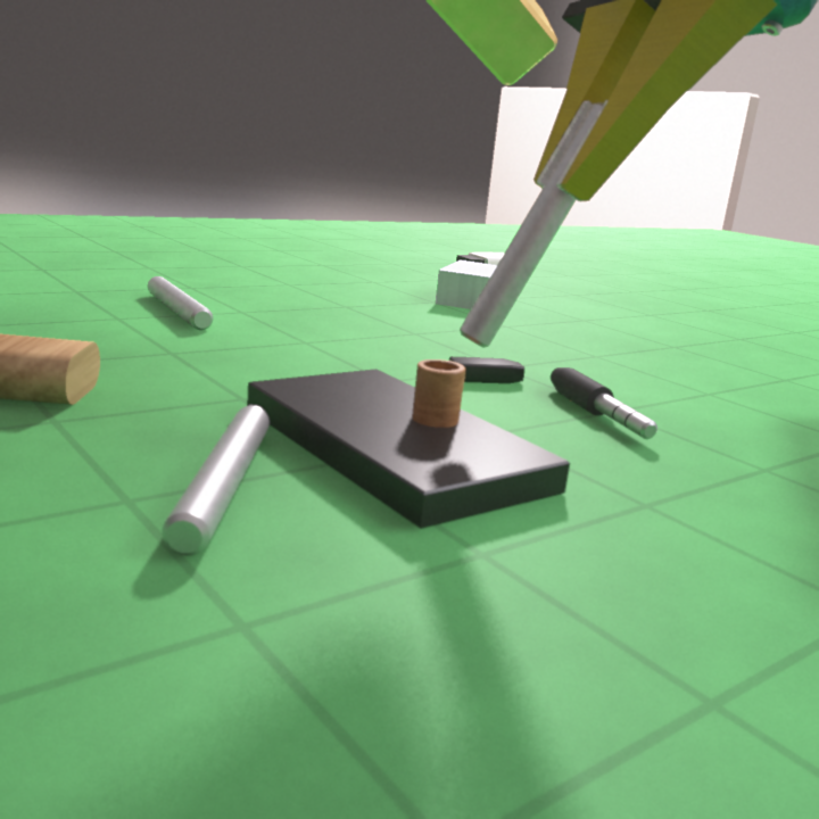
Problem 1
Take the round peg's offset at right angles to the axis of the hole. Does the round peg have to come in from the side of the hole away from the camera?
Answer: Yes

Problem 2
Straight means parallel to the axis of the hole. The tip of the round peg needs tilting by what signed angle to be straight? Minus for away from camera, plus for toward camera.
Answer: -11°

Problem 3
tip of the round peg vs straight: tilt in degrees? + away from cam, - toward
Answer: -11°

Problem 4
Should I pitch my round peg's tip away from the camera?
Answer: Yes.

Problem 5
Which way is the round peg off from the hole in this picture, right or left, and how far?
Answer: Right, 7.8 mm

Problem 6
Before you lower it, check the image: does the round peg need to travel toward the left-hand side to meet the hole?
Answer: Yes

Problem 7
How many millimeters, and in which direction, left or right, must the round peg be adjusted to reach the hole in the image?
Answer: 7.8 mm, left

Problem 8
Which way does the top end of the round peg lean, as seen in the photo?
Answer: Right

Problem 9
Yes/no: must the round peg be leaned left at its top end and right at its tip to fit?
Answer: yes
